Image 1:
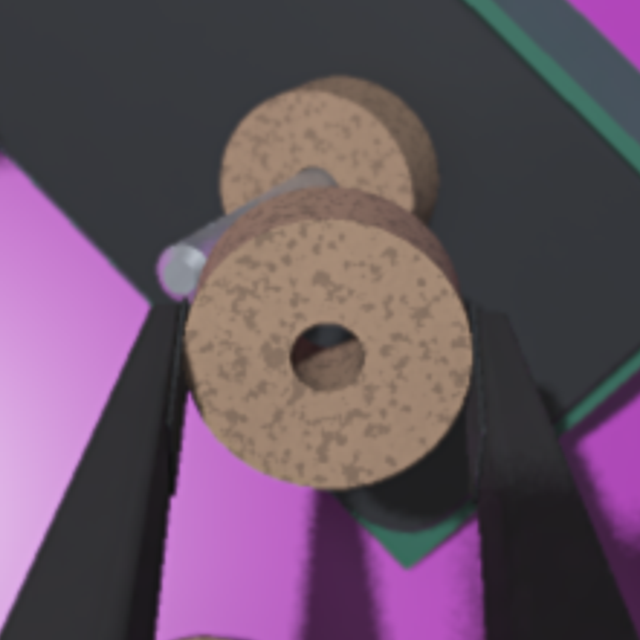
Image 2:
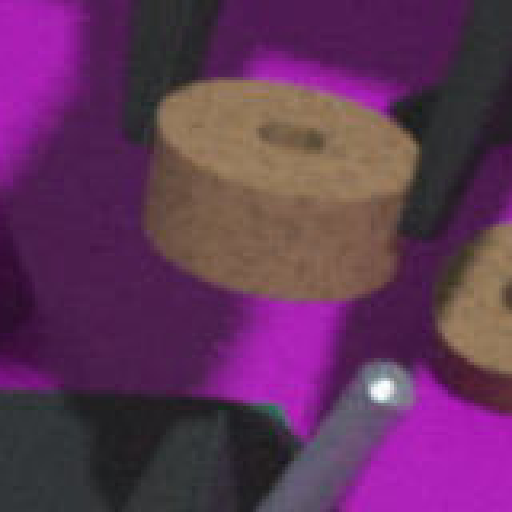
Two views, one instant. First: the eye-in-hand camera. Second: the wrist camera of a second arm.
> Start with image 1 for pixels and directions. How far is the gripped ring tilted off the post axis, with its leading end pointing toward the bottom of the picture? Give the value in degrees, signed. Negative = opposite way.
-1.5
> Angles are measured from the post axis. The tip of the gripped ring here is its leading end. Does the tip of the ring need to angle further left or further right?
Further right
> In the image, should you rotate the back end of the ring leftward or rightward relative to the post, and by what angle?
Leftward, 20.4°
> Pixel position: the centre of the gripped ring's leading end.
[328, 314]
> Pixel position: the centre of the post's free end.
[179, 277]
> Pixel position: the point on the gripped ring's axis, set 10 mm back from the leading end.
[327, 348]
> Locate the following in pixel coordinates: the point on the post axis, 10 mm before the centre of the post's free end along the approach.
[139, 302]
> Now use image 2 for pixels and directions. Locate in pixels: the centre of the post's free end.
[395, 376]
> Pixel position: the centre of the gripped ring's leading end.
[271, 237]
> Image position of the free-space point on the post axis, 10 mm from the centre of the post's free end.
[440, 316]
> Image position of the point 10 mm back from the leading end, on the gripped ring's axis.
[287, 158]
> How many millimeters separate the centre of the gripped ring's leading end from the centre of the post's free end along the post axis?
5 mm
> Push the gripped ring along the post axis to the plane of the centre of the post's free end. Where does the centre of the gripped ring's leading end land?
[250, 269]
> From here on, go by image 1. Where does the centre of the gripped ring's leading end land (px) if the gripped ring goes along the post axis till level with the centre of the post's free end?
[344, 300]
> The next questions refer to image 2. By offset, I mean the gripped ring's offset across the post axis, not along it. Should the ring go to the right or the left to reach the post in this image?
The right
